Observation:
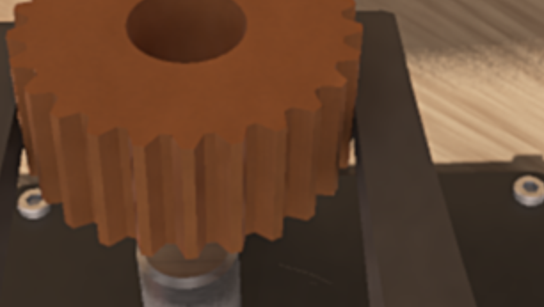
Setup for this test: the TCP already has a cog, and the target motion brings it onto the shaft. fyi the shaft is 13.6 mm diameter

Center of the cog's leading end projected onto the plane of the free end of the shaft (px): (198, 234)
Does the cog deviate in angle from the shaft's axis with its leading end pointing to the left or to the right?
Left
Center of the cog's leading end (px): (190, 131)
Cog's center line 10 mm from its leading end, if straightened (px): (184, 71)
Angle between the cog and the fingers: 90°
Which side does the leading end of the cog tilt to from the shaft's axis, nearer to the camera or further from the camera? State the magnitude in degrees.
0°
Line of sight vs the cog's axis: 46°
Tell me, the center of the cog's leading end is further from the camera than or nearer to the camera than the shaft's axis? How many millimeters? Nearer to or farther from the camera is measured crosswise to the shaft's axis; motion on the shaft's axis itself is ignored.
1.4 mm further
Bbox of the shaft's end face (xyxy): [143, 211, 230, 278]
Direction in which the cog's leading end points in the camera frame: [-0.04, 0.75, 0.66]
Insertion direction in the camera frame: [0.00, 0.75, 0.66]
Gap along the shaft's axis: 19.4 mm
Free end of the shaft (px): (187, 243)
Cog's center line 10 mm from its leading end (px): (188, 71)
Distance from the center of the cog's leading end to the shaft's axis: 2.2 mm
